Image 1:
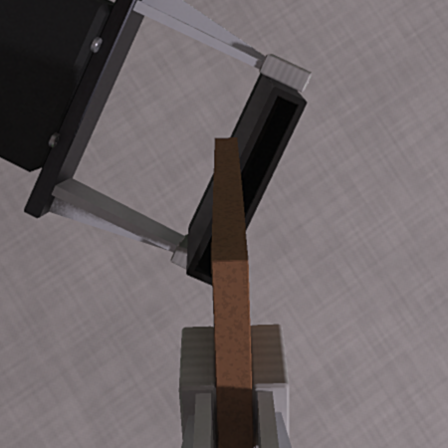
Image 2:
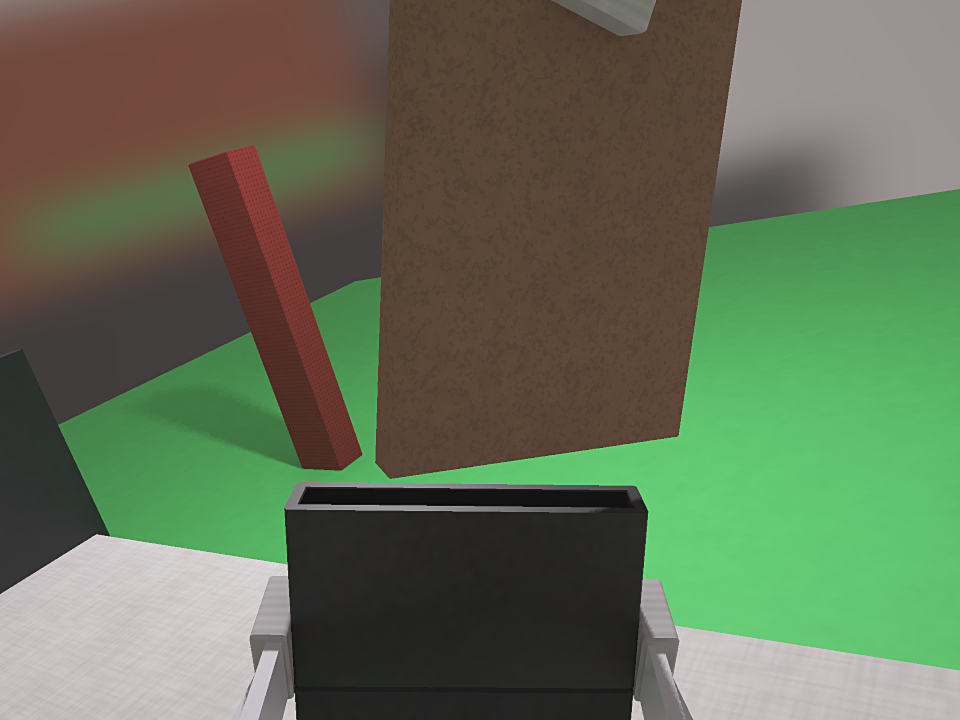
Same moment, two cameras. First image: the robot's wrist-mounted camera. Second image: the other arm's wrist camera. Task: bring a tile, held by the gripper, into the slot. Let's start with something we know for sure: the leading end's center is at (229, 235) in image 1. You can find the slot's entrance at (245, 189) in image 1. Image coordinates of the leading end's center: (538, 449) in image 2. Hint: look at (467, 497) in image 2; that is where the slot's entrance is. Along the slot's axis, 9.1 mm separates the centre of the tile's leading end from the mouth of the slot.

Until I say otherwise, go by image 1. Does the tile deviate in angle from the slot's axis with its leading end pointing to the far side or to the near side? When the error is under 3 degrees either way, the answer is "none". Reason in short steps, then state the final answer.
If it were straight, the tile would be seen about 19° from end-on
It's seen about 21° from end-on
Its tail end leans 21 - 19 = 2° to the far side, so its leading end points to the near side
Final answer: none

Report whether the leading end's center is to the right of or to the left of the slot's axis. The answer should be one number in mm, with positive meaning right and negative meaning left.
-6.8

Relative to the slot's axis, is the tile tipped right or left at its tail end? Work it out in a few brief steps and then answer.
Leading end at (229, 235)
50 mm back along its center line: (231, 320)
If it were straight, that would be at (237, 310)
The difference has a component of 6.9 px left
At about 4.6 px/mm, that's 6.9 / 4.6 = 1.5 mm
Its tail end leans asin(1.5 / 50) = 2° that way, so its leading end points right
Final answer: left

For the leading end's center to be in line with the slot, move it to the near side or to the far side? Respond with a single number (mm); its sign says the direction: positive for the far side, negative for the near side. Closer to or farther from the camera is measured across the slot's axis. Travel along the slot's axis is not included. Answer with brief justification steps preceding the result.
Image 1: leading end at (229, 235), slot at (245, 189)
Image 2: leading end at (538, 449), slot at (467, 497)
Let g be the gap along the axis, d the offset away from image 1's camera, and s the offset to the right in image 1
s ≈ -6.8 mm
In image 1 it looks 11.8 mm out along the axis: 0.27 g + 0.96 d + 0.05 s = 11.8
In image 2 it looks 8.2 mm out along the axis: 0.9 g + 0.24 d + 0.36 s = 8.2
Solving: g = 9.1 mm, d = 10.1 mm
Final answer: -10.1

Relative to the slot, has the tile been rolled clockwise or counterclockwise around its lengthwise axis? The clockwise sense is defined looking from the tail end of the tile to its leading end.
counterclockwise

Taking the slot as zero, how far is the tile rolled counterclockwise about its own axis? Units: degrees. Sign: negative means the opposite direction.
27
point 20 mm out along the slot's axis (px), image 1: (250, 209)
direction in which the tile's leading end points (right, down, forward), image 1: [0.00, -0.18, 0.98]
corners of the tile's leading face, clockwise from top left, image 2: (375, 463), (656, 425), (678, 437), (389, 479)
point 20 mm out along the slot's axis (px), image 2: (468, 388)
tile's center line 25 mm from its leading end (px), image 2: (551, 307)
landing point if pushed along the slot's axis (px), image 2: (536, 498)
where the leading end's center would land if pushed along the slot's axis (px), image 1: (228, 225)

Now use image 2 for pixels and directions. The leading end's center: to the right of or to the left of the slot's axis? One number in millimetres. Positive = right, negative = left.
12.2

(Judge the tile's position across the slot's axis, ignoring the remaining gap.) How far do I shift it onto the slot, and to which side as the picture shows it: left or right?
12.2 mm to the left
